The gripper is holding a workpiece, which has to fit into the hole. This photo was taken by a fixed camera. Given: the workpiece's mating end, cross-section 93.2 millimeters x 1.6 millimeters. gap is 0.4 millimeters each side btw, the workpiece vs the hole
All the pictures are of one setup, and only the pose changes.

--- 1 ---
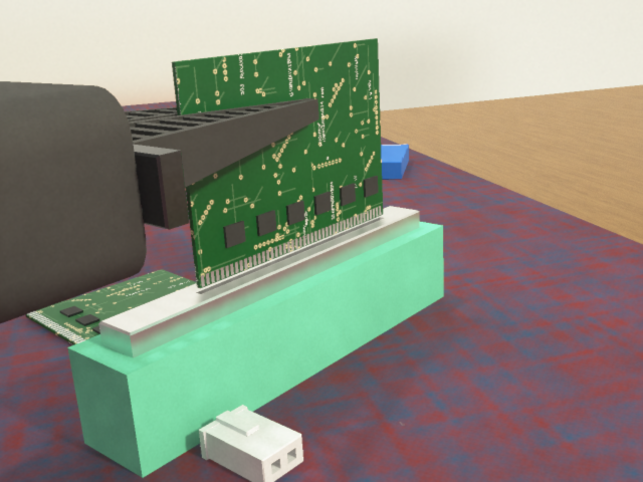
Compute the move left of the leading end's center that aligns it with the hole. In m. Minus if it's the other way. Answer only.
-0.0001
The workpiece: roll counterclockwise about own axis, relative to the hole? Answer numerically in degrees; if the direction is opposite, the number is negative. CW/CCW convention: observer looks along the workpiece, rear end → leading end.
0
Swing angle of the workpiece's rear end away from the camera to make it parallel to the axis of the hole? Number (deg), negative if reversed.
0
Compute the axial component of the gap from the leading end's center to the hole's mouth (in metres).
0.0013

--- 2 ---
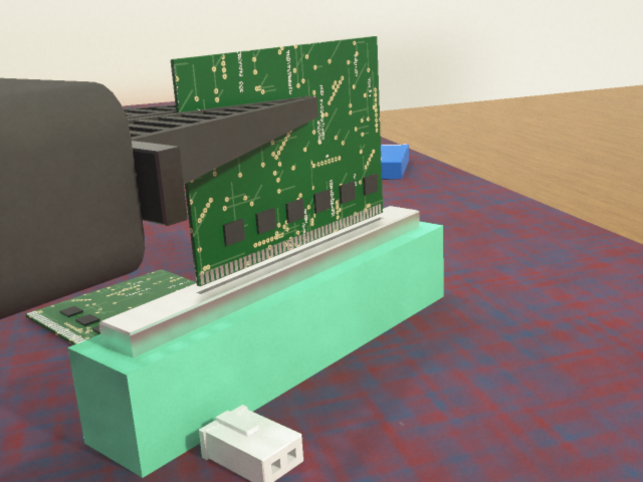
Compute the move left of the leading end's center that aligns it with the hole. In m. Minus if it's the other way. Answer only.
-0.0001
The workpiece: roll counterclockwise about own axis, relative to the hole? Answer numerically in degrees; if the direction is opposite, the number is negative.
0
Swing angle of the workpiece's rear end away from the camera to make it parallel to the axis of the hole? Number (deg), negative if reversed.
0
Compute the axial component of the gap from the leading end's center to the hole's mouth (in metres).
0.0021

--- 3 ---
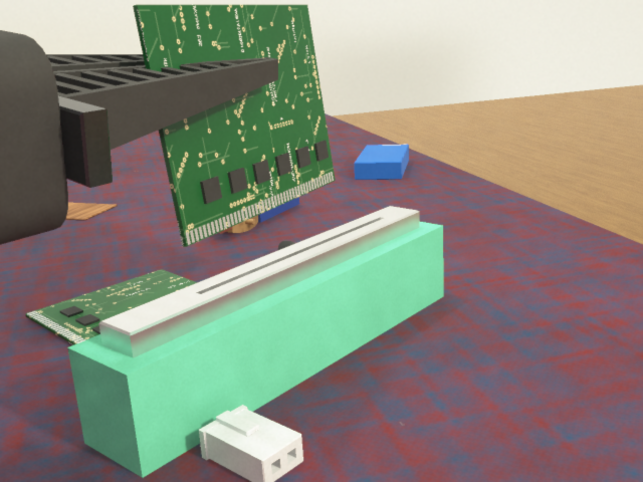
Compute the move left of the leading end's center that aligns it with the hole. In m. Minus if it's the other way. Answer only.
-0.0098
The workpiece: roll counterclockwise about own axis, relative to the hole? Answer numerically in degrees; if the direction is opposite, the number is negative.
+13
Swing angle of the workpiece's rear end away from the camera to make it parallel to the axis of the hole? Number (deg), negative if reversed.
-5
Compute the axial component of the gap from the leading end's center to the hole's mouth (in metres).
0.0162
